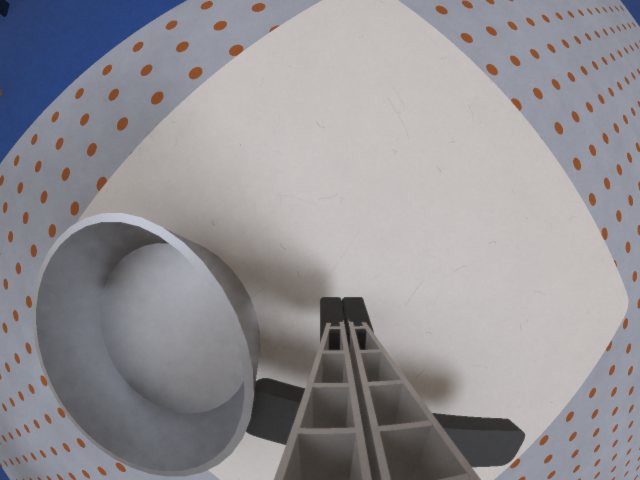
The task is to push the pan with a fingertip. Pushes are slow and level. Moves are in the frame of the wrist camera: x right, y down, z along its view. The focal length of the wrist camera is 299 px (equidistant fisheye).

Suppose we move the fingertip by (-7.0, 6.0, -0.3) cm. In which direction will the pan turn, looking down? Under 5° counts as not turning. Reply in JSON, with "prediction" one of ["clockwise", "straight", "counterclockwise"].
{"prediction": "clockwise"}

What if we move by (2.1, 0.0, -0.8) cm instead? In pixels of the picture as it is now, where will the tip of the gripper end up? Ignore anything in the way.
(392, 321)
